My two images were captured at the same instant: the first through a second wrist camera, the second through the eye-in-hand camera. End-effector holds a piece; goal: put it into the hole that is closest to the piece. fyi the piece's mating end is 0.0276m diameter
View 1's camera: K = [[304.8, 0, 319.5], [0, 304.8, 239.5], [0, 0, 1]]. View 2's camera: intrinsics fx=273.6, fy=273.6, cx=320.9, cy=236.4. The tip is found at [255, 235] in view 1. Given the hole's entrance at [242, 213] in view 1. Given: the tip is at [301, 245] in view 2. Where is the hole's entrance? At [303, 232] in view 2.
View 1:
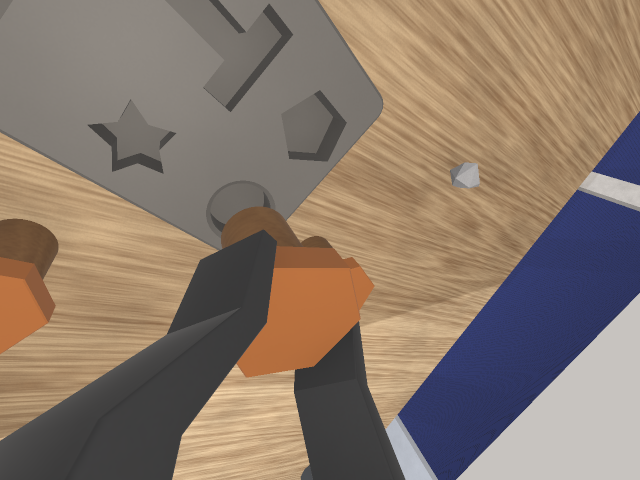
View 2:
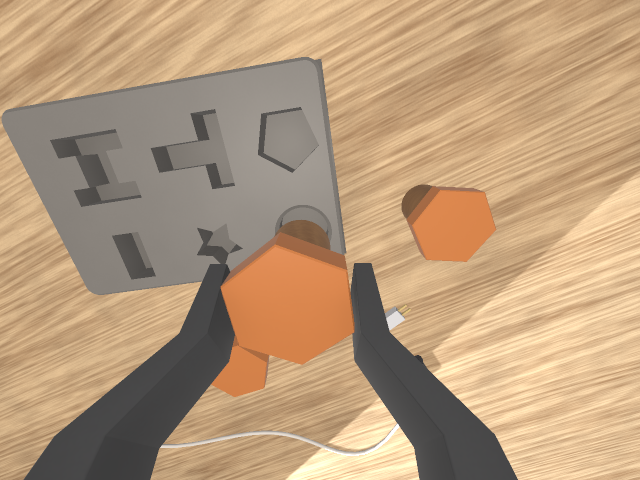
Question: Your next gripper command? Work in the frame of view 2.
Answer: Shift the piece 1.1 mm further from the camera. Then slide it straight in.
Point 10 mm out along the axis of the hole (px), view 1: [246, 223]
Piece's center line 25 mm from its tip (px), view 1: [271, 269]
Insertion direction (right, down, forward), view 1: [-0.39, -0.49, 0.78]
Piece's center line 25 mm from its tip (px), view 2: [297, 269]
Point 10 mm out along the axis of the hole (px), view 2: [302, 239]
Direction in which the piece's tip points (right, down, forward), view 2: [0.00, -0.35, 0.94]
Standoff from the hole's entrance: 21.8 mm
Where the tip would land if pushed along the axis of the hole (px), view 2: [304, 231]
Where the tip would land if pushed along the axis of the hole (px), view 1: [244, 212]
